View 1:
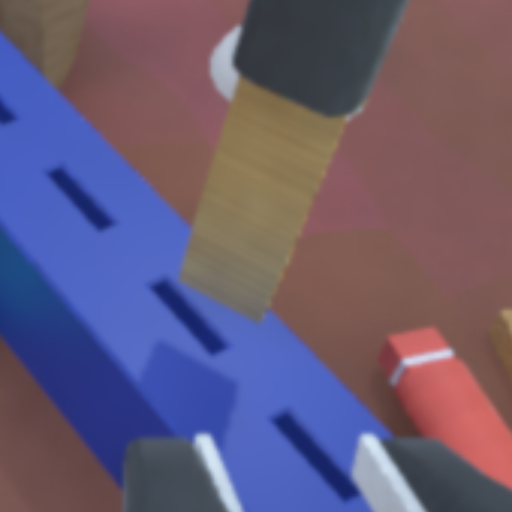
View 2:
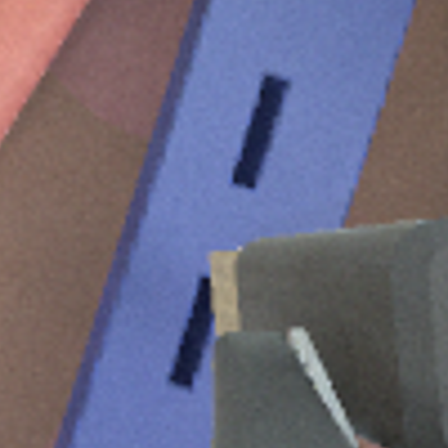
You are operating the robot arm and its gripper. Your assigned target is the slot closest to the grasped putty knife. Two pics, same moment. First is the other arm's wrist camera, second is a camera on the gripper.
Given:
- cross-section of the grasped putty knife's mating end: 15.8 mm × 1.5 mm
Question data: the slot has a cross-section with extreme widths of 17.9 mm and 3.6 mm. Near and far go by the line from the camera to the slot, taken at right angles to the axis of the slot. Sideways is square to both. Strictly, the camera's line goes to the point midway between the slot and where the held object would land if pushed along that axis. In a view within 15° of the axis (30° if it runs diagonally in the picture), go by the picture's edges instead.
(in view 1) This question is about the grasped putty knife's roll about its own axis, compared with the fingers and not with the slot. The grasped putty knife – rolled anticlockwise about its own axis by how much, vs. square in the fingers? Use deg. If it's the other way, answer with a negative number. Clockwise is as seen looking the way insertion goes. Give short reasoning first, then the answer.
Across its tip, its midline runs from (179, 279) to (260, 323)
Square in the fingers, that would run from (181, 277) to (258, 325)
So it's rolled about 6° anticlockwise
Final answer: 6
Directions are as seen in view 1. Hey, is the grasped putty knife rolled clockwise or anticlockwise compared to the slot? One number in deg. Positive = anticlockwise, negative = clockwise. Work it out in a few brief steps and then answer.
Across its tip, its midline runs from (179, 279) to (260, 323)
Matched to the slot, that would run from (190, 271) to (248, 332)
So it's rolled about 23° anticlockwise
Final answer: 23
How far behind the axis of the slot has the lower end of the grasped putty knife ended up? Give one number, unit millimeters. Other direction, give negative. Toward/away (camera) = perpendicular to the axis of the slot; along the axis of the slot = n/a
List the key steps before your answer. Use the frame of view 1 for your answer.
Tip at (219, 301), slot at (188, 314)
Gap along the axis ≈ 8.6 mm
Pushed straight in, it lands at (207, 334)
Its miss has a component of 13.7 px toward the viewer
Scale that way ≈ 4.28 px/mm
Offset = 13.7 / 4.28 = 3.2 mm
Final answer: -3.2
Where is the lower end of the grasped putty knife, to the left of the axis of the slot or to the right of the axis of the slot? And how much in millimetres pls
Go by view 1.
Right, 4.1 mm
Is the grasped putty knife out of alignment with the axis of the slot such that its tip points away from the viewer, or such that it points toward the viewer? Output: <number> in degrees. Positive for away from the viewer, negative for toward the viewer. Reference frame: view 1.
0
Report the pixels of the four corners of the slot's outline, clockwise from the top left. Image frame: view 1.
(149, 284), (166, 277), (229, 345), (212, 353)
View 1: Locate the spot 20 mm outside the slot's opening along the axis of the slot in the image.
(215, 232)
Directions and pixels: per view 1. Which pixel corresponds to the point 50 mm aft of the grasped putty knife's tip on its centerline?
(309, 48)
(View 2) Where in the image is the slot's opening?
(196, 333)
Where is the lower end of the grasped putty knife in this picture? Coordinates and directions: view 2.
(215, 303)
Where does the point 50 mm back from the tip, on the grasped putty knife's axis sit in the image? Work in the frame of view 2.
(291, 315)
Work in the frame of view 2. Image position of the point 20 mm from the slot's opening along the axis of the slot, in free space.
(218, 340)
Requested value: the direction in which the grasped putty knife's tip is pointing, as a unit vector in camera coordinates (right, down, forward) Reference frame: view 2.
[0.03, -0.04, 1.00]
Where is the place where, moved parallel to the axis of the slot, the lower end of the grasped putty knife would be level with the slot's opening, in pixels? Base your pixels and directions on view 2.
(206, 301)
